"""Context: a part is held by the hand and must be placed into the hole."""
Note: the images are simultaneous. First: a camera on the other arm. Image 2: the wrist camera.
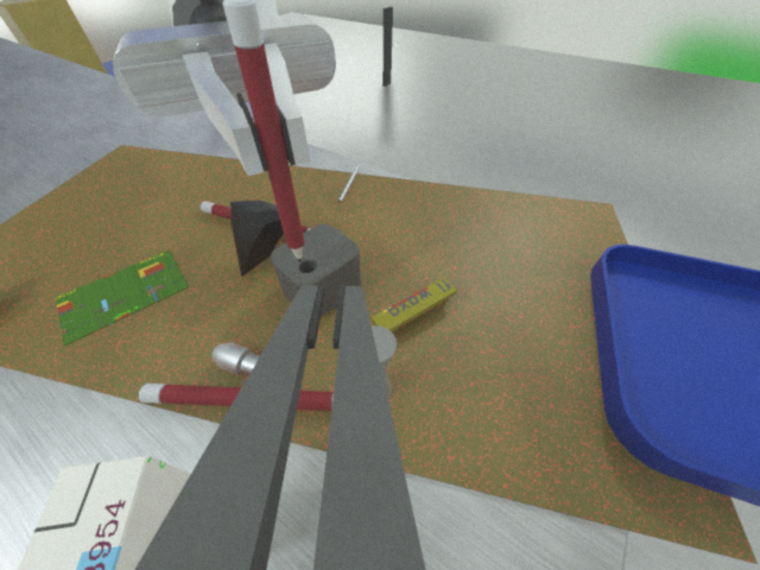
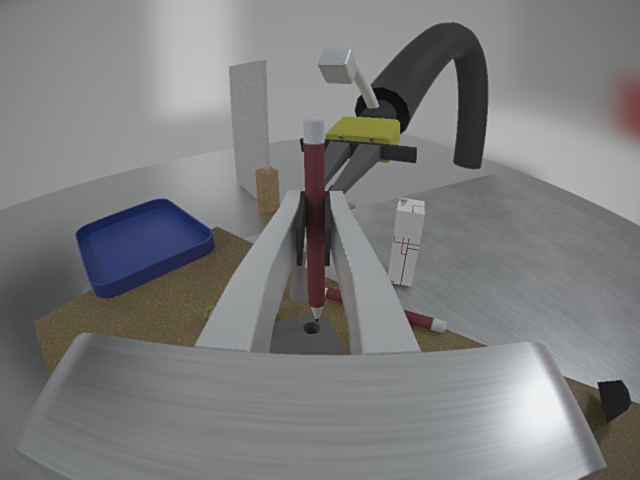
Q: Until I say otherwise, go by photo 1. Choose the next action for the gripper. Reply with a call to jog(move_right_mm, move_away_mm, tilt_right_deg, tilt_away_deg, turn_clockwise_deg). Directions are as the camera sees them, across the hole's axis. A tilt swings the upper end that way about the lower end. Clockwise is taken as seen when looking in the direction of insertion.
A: jog(3.7, 0.2, -1, 2, 0)
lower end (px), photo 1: [300, 261]
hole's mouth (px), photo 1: [307, 265]
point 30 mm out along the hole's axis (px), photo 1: [299, 232]
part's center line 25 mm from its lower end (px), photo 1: [293, 233]
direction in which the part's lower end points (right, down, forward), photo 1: [-0.02, 0.63, 0.77]
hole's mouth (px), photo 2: [311, 327]
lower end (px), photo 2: [317, 322]
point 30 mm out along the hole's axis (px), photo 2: [311, 294]
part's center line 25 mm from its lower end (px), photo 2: [316, 293]
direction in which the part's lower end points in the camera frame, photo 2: [0.01, 0.89, 0.47]
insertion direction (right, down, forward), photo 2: [-0.01, 0.87, 0.50]
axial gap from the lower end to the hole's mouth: 5.5 mm
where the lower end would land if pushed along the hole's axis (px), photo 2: [317, 327]
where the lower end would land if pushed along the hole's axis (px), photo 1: [301, 267]
